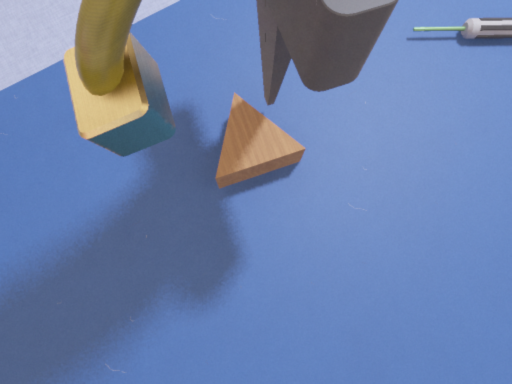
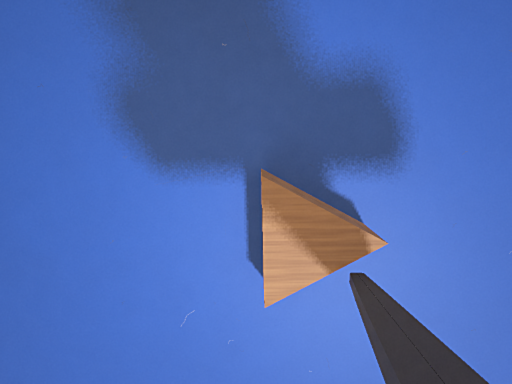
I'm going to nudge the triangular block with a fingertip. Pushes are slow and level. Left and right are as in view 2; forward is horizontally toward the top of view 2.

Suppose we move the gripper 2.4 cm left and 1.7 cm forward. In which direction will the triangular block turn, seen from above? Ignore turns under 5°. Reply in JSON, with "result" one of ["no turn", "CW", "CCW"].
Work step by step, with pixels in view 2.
The push goes from (355, 276) to (317, 249).
In view 2, it goes mostly left.
The center of mass is at (299, 234).
The push's line passes through the center of mass.
Pushing left, through the center of mass, slides it with almost no turn.
Answer: {"result": "no turn"}

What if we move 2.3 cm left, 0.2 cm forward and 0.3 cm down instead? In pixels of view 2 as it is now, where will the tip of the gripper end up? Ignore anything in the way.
(316, 269)

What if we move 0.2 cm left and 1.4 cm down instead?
(343, 264)
